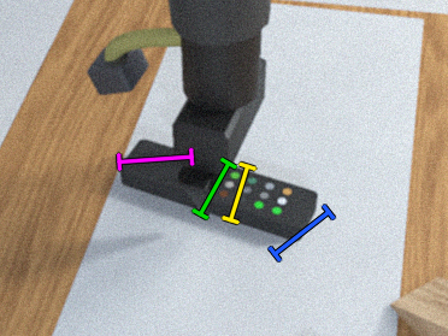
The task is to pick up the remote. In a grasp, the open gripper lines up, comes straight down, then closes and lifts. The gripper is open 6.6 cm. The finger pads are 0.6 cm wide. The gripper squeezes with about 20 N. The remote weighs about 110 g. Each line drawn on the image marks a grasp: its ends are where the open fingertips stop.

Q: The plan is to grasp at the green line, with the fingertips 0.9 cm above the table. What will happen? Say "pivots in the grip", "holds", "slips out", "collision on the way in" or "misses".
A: holds
